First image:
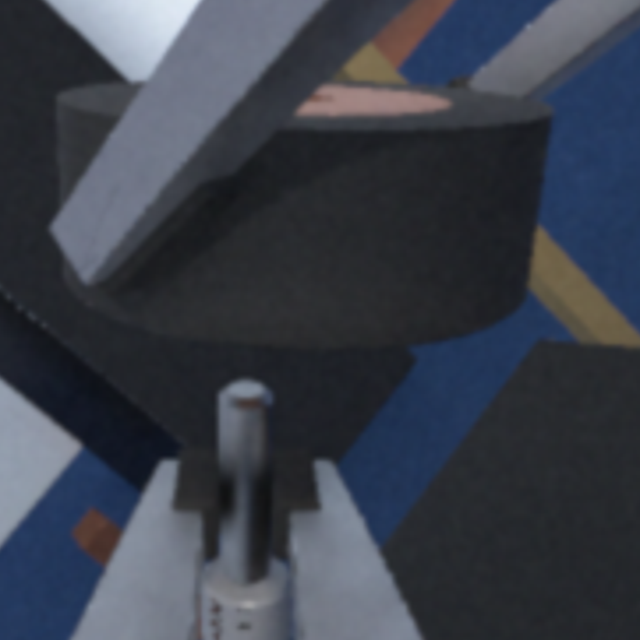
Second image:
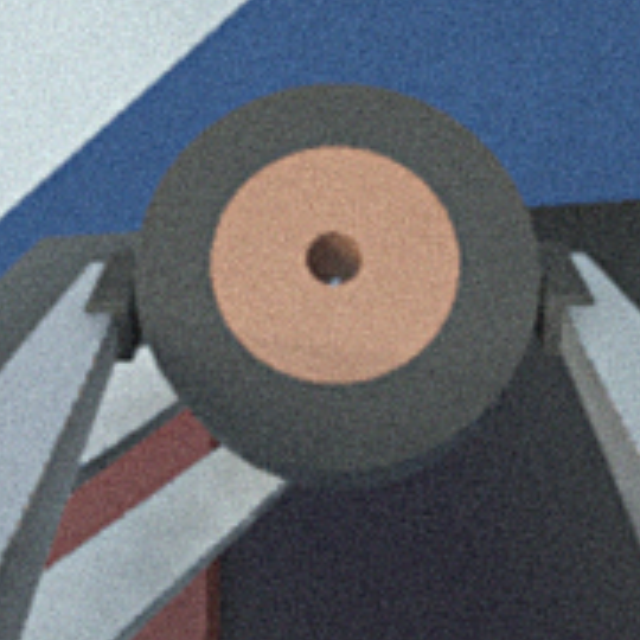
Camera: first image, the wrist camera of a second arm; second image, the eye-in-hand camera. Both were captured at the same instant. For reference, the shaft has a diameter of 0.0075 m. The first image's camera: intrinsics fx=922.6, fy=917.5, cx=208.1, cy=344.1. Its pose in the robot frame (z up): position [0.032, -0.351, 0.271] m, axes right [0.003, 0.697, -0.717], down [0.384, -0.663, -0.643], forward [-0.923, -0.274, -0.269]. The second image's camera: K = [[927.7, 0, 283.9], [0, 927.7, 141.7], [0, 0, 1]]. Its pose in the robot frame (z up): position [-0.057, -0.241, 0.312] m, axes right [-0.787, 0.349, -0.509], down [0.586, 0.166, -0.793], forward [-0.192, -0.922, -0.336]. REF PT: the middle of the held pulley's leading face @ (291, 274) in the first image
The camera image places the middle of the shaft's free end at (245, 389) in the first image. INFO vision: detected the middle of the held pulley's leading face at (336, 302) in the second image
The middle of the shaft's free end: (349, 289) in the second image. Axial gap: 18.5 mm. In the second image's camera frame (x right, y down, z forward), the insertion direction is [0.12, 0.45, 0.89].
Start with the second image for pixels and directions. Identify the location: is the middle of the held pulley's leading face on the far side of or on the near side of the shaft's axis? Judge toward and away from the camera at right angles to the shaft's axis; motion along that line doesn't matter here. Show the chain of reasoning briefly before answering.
The second image: leading end at (336, 302), shaft at (349, 289)
The first image: leading end at (291, 274), shaft at (245, 389)
Let g be the gap along the axis, d the offset away from the second image's camera, and s the offset to the right in the second image
s ≈ -2.6 mm
In the second image it looks -1.7 mm out along the axis: 0.3 g + 0.95 d + 0.02 s = -1.7
In the first image it looks 14.3 mm out along the axis: 0.9 g + 0.19 d + 0.38 s = 14.3
Solving: g = 18.6 mm, d = -7.6 mm
Answer: near side

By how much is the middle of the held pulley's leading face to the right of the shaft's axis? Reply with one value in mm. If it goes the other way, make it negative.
-2.6

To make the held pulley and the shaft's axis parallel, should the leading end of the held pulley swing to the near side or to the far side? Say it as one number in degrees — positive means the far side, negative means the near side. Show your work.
If it were straight, the held pulley would be seen about 17° from end-on
It's seen about 17° from end-on
Its tail end leans 17 - 17 = 0°
Answer: 0
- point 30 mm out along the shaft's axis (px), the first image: (245, 172)
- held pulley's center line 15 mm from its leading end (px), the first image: (297, 152)
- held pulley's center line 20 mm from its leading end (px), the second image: (334, 261)
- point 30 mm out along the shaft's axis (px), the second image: (339, 229)
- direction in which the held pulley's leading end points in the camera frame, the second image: [0.07, 0.44, 0.89]
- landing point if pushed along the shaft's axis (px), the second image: (343, 333)
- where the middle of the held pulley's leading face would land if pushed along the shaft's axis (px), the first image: (289, 407)
